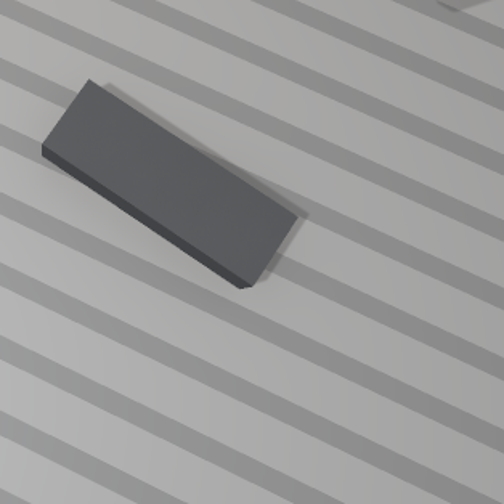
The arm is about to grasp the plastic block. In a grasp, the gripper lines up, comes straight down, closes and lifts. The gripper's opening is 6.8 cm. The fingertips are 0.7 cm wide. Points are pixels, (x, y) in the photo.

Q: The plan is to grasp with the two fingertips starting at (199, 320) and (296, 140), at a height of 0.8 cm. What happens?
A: It's held firmly, and lifts cleanly.
